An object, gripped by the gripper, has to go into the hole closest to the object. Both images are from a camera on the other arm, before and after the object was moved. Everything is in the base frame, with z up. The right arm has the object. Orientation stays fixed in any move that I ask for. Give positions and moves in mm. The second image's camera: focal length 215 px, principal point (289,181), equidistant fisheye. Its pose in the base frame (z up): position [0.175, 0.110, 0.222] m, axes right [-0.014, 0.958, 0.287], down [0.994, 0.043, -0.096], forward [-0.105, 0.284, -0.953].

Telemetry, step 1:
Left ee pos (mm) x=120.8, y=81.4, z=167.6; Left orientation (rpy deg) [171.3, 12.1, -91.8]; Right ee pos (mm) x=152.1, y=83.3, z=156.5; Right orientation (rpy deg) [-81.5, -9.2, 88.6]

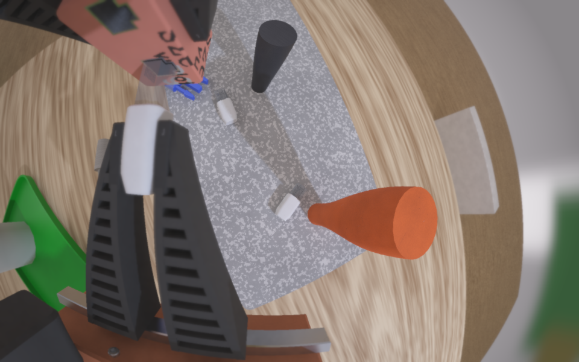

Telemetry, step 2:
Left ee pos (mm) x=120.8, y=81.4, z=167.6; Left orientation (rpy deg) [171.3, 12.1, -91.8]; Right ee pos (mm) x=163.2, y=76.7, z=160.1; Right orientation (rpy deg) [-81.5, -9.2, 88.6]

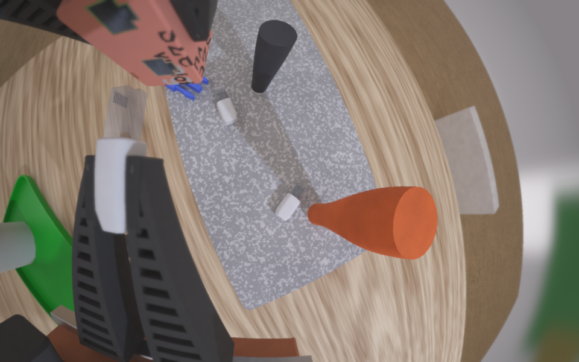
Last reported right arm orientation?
[-81.5, -9.2, 88.6]
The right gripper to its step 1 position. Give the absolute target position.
x=152.1, y=83.3, z=156.5
